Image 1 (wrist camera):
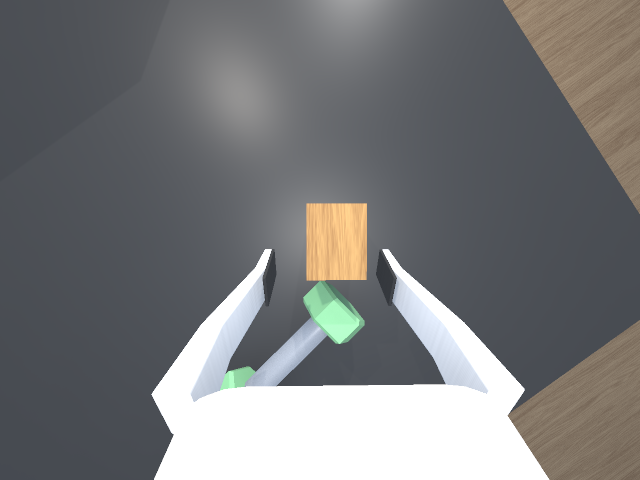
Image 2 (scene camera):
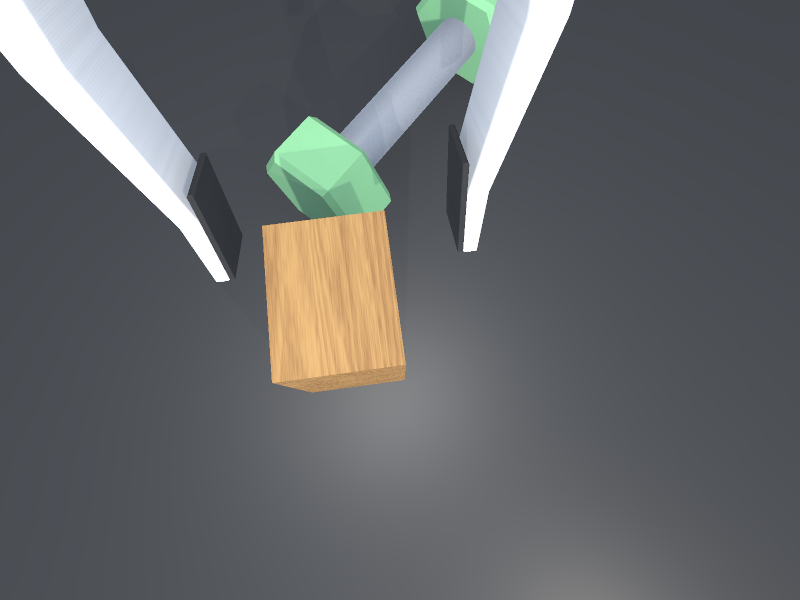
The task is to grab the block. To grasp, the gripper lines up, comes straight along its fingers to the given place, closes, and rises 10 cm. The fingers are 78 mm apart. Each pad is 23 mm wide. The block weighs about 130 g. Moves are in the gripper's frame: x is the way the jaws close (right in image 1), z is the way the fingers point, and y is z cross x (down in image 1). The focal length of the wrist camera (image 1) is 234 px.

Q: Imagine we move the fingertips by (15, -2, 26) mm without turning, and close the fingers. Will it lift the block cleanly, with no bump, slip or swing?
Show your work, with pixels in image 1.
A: Open fingertips: (297, 243) and (387, 243)
Their height above the table: 61 mm
Way in: clear.
The fingers overlap it by 20 mm from their tips.
Width at the pads: 48 mm
Once gripped, the pads press on it head-on.
Weight: about 130 g
Center of mass: (333, 240)
The pads can hold that.
Answer: Yes.

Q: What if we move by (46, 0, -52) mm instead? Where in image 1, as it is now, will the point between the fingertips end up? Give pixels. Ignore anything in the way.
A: (411, 310)

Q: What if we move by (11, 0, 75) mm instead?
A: (333, 223)

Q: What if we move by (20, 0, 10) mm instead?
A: (350, 255)

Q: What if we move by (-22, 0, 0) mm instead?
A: (298, 261)
